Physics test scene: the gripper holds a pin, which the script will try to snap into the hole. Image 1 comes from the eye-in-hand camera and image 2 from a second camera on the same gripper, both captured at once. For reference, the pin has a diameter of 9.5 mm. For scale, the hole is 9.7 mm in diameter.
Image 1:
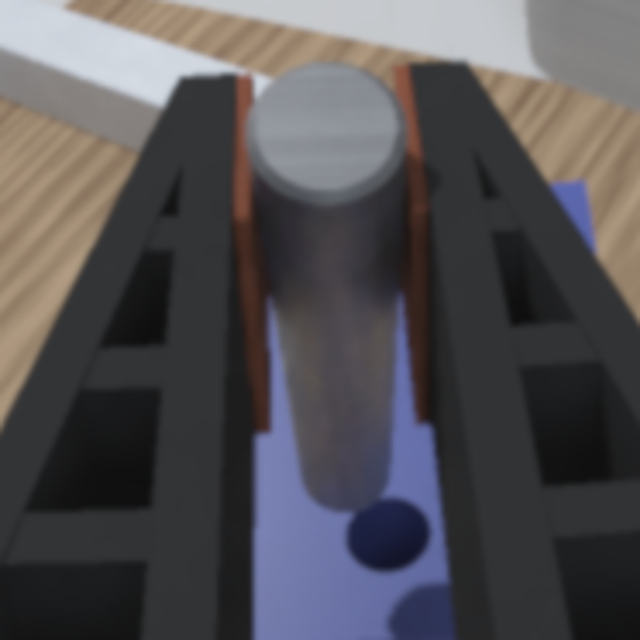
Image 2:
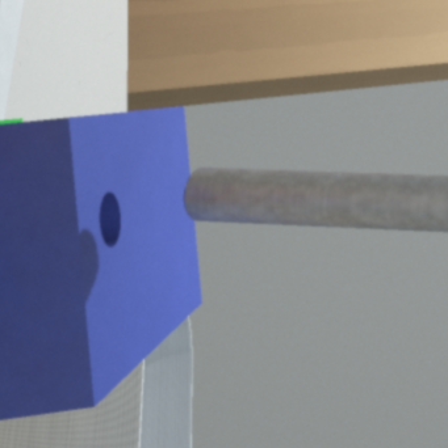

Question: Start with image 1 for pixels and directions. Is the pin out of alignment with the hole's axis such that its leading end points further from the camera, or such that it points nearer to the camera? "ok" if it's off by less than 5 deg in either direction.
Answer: further
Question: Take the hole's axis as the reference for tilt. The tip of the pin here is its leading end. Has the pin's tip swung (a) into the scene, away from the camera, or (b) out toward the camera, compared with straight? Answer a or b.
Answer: a
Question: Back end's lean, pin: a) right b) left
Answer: a
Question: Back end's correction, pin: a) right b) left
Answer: b
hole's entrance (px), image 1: (388, 534)
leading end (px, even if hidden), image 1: (345, 471)
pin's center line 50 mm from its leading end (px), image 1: (335, 291)
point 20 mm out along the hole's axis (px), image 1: (365, 441)
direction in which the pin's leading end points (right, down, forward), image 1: [0.02, 0.47, 0.88]
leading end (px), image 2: (196, 193)
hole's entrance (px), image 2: (110, 219)
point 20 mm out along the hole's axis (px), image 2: (228, 205)
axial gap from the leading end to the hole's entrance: 14.8 mm
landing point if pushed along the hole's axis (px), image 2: (108, 203)
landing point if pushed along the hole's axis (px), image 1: (363, 537)
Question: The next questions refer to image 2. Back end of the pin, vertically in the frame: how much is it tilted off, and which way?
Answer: 8°, down
